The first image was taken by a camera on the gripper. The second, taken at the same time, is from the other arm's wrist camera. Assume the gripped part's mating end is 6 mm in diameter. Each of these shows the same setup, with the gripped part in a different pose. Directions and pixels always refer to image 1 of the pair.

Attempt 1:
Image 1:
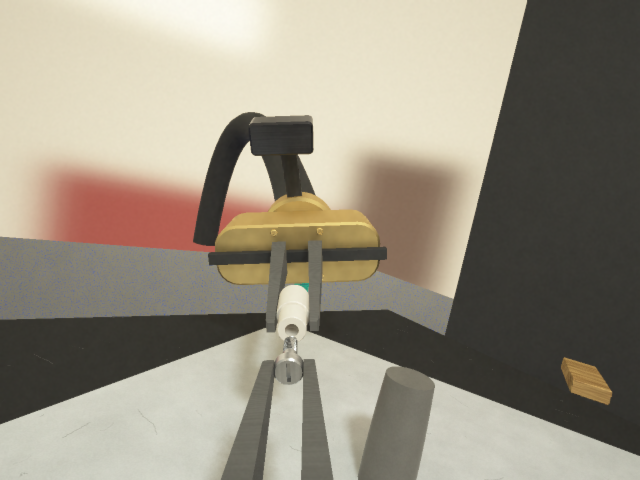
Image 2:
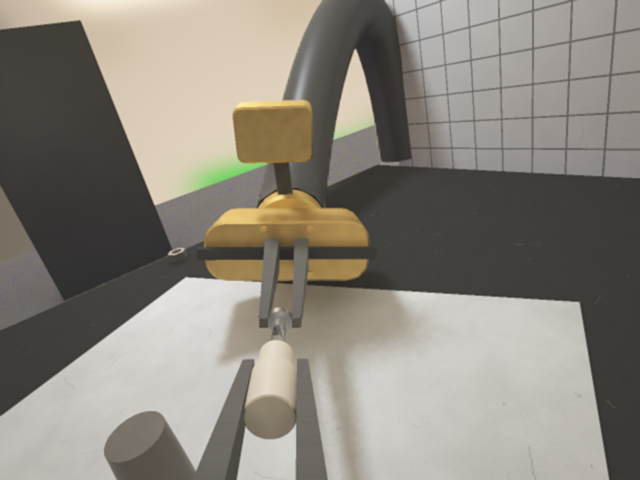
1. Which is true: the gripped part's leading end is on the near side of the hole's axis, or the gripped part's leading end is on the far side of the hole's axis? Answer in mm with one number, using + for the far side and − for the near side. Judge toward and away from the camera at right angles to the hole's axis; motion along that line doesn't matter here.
0
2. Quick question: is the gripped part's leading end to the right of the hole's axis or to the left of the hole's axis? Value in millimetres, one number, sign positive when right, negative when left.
0

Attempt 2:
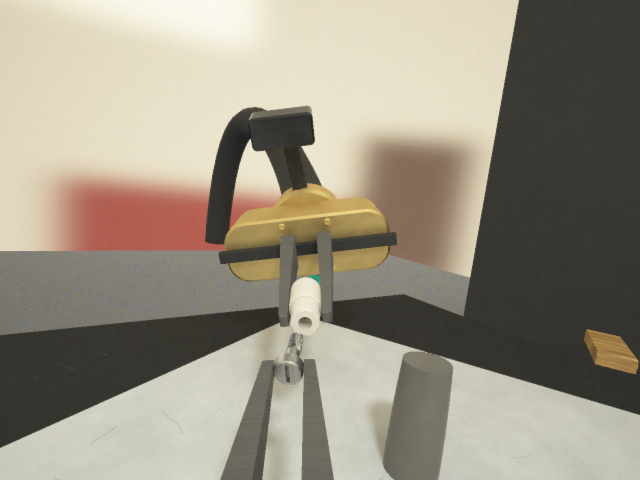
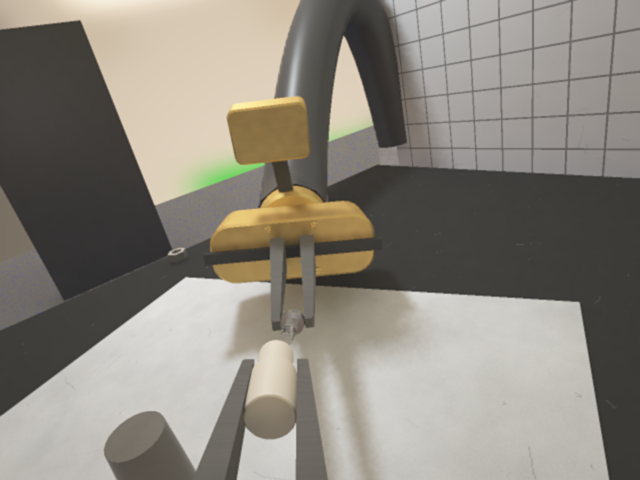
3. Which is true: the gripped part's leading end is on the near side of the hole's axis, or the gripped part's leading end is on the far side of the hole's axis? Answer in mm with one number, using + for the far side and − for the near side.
0
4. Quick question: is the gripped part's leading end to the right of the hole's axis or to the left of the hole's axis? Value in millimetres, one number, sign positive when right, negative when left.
-3

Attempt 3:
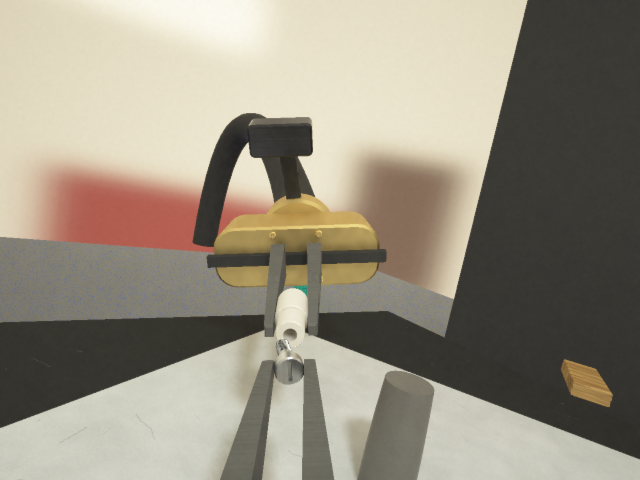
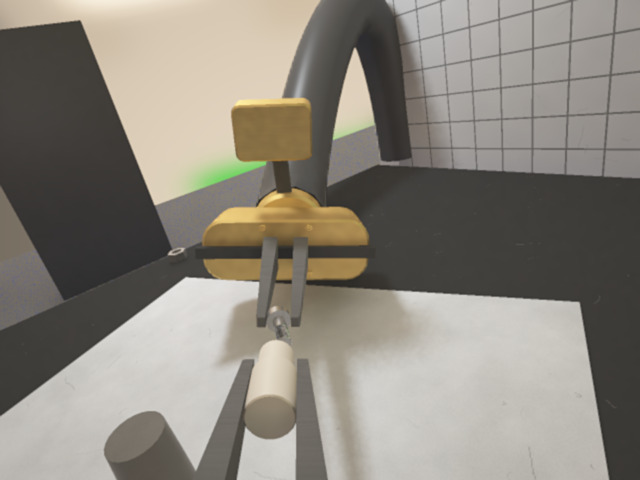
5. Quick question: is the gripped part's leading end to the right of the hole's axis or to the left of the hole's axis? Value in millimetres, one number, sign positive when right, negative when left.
-3
